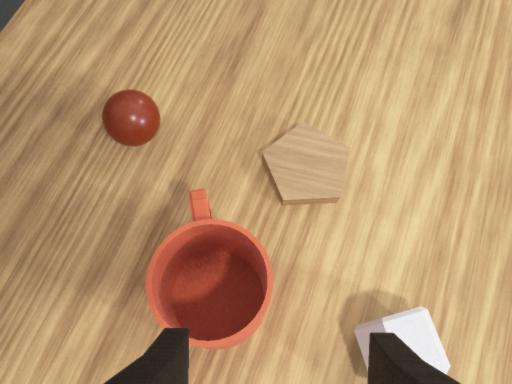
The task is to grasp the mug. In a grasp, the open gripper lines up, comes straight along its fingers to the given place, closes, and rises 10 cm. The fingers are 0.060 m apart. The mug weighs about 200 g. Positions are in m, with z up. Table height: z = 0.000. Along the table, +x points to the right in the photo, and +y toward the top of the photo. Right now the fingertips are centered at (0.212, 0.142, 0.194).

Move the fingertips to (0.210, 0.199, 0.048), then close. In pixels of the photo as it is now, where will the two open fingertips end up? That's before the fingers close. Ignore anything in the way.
(218, 271) and (303, 273)

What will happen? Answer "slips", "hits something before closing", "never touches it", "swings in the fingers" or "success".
success
